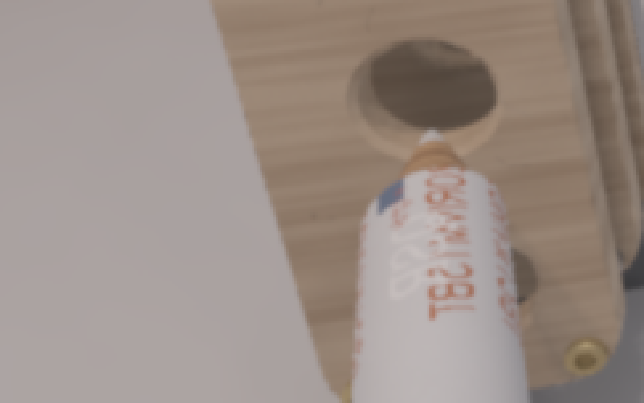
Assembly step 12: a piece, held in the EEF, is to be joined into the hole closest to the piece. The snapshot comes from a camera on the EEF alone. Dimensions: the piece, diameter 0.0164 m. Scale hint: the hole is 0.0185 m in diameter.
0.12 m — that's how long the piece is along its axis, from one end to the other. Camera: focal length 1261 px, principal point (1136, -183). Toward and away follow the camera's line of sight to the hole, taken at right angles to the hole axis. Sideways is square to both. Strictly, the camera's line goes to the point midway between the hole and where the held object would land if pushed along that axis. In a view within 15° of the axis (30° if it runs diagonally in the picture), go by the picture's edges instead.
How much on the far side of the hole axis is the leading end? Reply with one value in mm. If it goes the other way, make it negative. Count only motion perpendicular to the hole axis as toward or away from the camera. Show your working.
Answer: Leading end at (431, 134), hole at (426, 101)
Gap along the axis ≈ 2.9 mm
Pushed straight in, it lands at (437, 124)
Its miss has a component of 18.0 px further from the camera
Scale that way ≈ 6.18 px/mm
Offset = 18.0 / 6.18 = 2.9 mm
Answer: 2.9
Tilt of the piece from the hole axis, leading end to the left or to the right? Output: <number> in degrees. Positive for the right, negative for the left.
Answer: -13
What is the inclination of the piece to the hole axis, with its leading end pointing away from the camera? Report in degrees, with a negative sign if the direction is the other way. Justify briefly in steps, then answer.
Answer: Leading end at (431, 134)
50 mm back along its center line: (439, 353)
If it were straight, that would be at (301, 389)
The difference has a component of 59.4 px nearer to the camera
At about 7.9 px/mm, that's 59.4 / 7.9 = 7.5 mm
Its rear end leans asin(7.5 / 50) = 9° that way, so its leading end points further from the camera
Answer: 9
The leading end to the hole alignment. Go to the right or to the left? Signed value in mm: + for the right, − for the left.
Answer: -2.8
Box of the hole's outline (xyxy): [355, 45, 495, 156]
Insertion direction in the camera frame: [-0.23, -0.32, 0.92]
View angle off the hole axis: 34°
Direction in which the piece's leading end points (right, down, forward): [-0.48, -0.28, 0.83]
